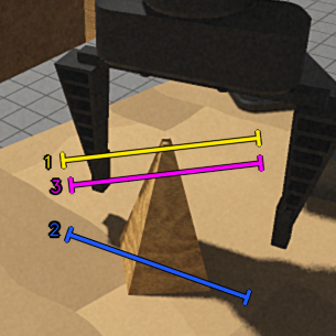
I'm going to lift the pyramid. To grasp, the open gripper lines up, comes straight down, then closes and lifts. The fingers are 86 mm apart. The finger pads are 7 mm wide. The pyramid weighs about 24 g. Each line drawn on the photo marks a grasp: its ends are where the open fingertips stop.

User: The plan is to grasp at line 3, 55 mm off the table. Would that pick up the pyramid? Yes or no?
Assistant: Yes
